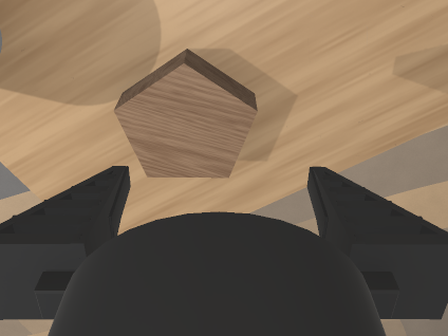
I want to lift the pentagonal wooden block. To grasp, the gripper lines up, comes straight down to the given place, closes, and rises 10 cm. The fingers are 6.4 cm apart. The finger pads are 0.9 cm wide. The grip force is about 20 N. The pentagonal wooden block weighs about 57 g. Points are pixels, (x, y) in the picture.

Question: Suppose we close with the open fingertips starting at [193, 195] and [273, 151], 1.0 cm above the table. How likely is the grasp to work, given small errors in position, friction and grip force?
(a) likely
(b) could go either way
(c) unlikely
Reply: c
